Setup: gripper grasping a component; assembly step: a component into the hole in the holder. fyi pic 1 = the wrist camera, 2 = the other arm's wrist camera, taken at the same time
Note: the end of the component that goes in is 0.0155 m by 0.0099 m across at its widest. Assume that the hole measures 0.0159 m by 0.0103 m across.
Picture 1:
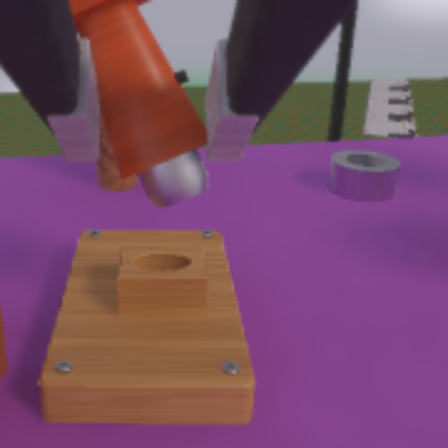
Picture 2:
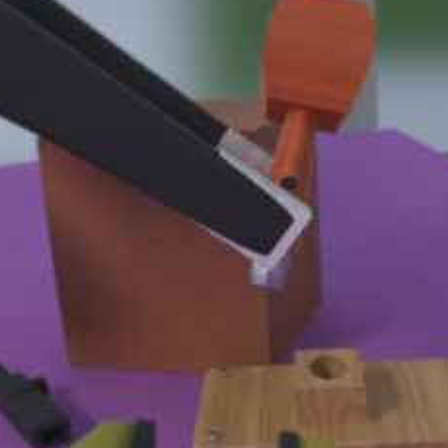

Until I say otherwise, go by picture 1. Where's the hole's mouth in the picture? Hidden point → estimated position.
(162, 261)

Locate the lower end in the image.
(182, 198)

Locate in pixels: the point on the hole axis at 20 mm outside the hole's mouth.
(162, 194)

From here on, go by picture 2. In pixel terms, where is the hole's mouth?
(328, 366)

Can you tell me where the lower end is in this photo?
(265, 287)

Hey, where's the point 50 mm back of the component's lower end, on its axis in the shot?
(305, 105)

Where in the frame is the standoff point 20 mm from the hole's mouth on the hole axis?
(326, 298)

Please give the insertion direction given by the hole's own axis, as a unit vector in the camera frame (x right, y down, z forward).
[0.05, 0.89, 0.45]

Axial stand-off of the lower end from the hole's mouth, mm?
25.4 mm

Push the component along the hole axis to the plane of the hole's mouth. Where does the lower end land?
(270, 376)

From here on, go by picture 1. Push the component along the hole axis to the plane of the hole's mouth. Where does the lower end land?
(180, 291)

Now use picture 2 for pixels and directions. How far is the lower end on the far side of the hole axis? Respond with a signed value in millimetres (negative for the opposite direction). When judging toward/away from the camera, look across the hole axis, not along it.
-4.6

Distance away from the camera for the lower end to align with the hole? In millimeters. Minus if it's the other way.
+4.6

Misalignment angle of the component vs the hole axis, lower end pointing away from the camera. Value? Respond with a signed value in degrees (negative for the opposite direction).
-24.0

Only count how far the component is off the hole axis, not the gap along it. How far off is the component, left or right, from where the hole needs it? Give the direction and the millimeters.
16.0 mm left

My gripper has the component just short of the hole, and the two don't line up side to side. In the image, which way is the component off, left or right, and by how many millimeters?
Left, 16.0 mm

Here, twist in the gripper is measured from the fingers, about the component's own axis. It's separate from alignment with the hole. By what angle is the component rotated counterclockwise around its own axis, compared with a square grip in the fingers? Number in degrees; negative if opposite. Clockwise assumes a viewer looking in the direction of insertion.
-3.3

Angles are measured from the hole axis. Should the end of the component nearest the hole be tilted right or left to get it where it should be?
right

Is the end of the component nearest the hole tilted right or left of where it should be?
left
